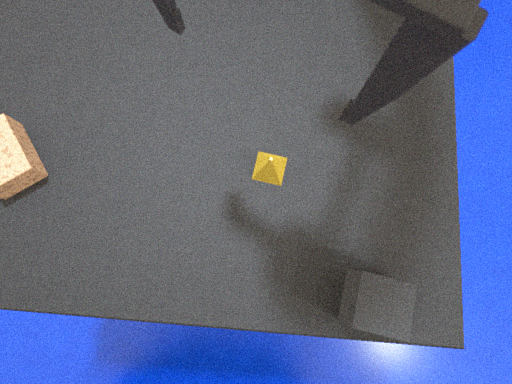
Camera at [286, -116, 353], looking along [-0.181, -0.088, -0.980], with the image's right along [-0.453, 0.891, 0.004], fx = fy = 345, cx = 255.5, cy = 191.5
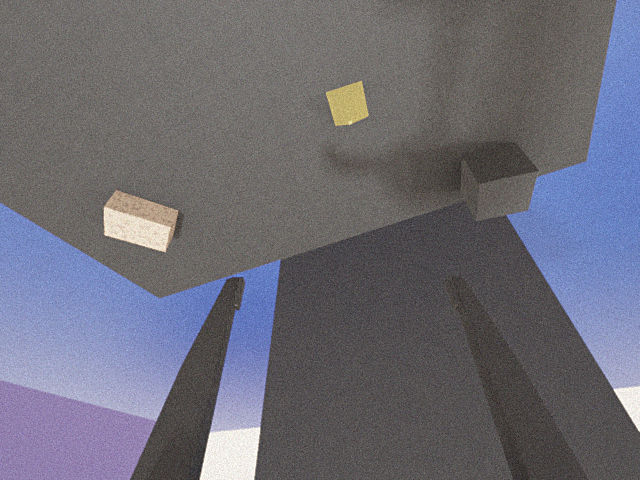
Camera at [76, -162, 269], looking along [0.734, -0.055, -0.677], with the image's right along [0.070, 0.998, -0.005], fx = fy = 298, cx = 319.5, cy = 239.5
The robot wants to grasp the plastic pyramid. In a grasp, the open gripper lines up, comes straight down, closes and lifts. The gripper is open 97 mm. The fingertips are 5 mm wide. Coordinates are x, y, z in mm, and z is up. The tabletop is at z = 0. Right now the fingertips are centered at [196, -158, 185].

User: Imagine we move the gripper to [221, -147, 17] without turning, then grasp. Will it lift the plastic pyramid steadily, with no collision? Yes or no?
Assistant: No

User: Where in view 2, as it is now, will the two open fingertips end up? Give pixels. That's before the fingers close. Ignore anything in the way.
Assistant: [295, 144] and [400, 143]

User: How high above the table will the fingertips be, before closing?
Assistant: 17 mm

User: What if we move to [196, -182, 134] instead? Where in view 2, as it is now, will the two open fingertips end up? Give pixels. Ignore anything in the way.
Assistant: [221, 210] and [381, 210]

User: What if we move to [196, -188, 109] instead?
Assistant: [220, 187] and [367, 186]

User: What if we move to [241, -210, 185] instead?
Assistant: [179, 325] and [339, 325]

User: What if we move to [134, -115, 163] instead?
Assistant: [326, 131] and [586, 129]

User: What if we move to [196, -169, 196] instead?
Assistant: [217, 300] and [427, 299]

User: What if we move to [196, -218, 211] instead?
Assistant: [101, 333] and [322, 333]

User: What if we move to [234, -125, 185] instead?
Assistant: [318, 315] and [488, 315]

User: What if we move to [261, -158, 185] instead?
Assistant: [270, 337] and [421, 337]
